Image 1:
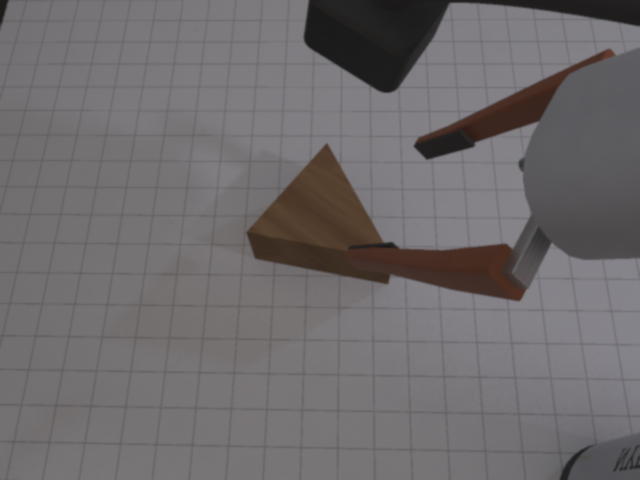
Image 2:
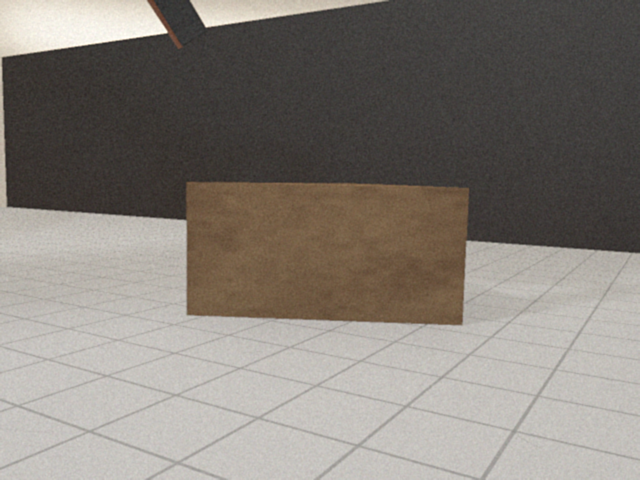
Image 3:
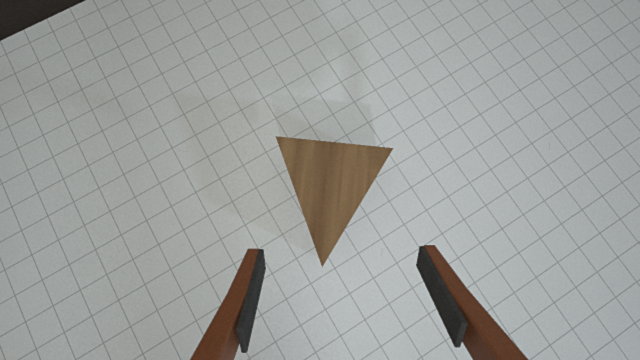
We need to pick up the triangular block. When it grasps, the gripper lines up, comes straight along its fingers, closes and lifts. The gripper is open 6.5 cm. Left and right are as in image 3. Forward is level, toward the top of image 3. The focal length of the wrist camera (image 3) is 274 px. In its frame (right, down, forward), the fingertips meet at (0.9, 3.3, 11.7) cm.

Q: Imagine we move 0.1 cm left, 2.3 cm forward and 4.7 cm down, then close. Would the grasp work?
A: No
